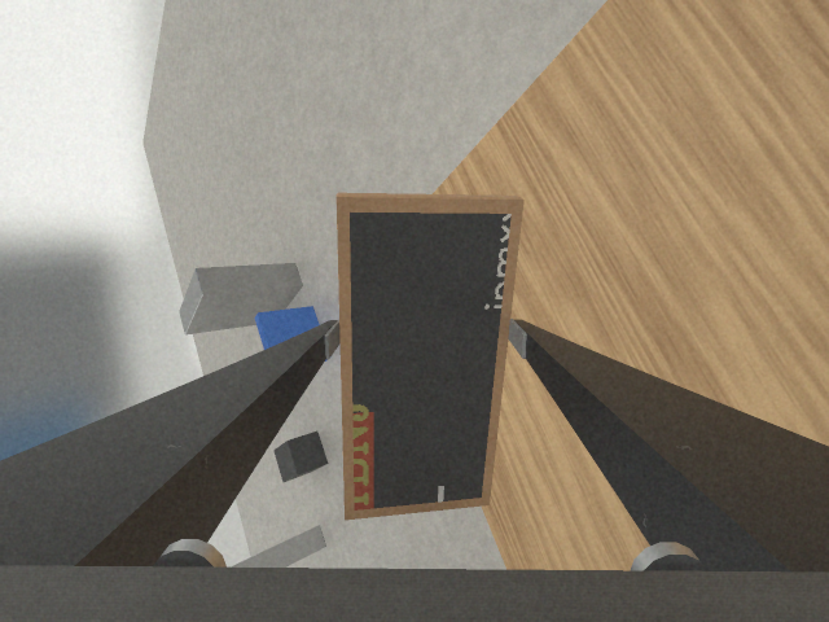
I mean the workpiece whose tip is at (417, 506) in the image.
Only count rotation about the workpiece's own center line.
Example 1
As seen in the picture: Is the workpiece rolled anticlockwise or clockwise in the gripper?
Anticlockwise

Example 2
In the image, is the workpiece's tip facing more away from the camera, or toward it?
Away

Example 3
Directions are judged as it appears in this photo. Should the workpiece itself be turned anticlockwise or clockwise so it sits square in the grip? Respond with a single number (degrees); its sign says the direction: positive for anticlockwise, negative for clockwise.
-11

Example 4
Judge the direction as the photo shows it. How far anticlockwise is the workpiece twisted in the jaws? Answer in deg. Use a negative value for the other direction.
11
